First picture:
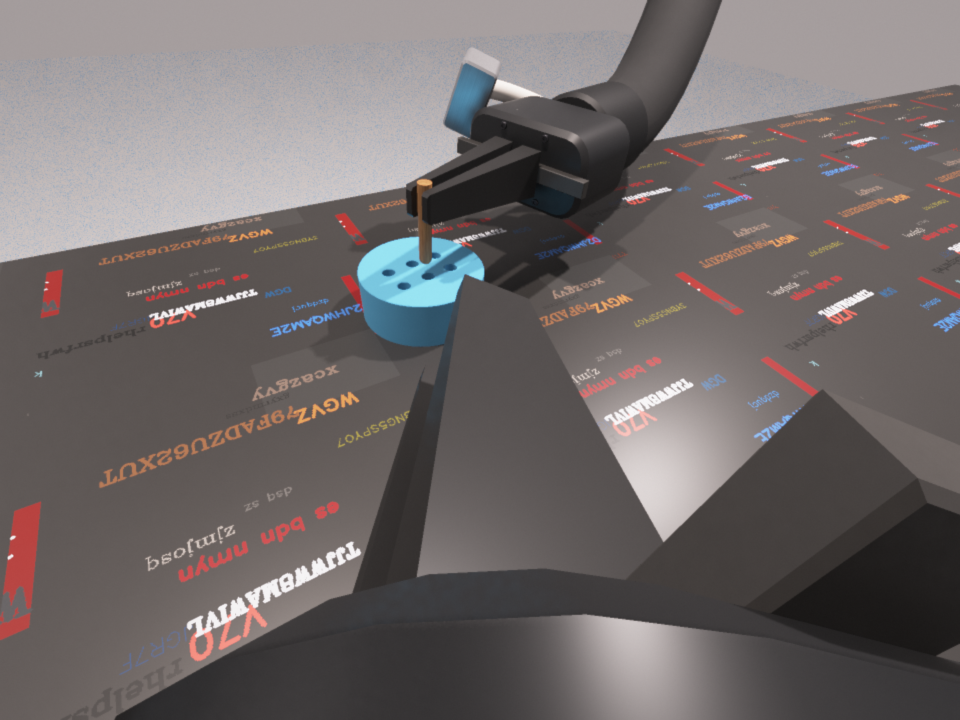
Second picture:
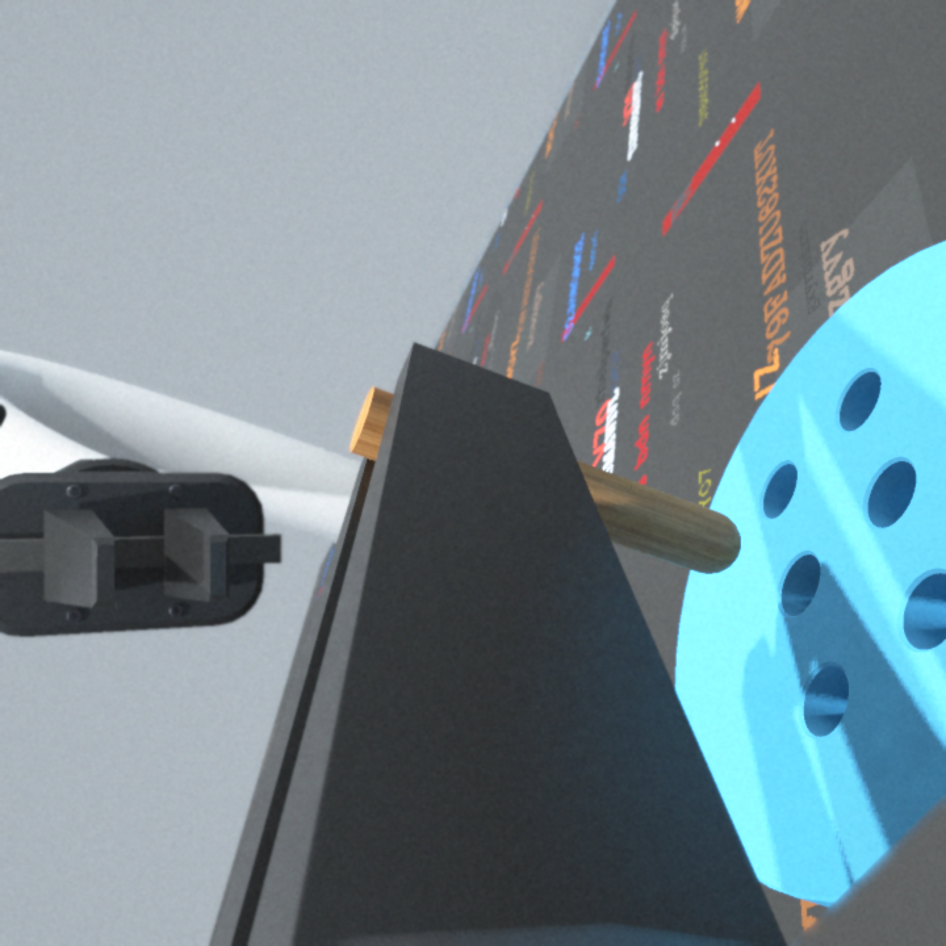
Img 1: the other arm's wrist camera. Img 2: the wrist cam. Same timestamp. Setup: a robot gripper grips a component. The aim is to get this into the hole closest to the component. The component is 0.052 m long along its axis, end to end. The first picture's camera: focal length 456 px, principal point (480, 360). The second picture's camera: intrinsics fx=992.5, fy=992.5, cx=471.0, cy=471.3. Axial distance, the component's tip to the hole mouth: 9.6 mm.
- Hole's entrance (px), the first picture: (428, 276)
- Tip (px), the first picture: (425, 263)
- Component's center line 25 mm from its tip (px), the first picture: (425, 226)
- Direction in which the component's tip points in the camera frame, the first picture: [-0.07, 0.73, 0.68]
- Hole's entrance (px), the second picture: (798, 584)
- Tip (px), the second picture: (735, 551)
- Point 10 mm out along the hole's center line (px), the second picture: (732, 559)
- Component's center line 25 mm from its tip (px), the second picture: (562, 490)
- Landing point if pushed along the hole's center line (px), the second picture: (798, 575)
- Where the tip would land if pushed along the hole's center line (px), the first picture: (426, 276)

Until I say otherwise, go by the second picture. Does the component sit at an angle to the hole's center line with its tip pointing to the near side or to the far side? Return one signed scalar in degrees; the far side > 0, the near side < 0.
1

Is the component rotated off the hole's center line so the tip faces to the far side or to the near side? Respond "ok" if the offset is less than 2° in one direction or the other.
ok

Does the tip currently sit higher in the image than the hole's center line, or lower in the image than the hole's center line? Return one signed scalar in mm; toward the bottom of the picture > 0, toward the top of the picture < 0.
-1.1

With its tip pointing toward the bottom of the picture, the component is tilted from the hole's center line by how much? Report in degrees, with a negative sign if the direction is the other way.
-1

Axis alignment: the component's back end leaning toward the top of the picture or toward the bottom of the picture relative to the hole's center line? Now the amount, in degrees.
1° down
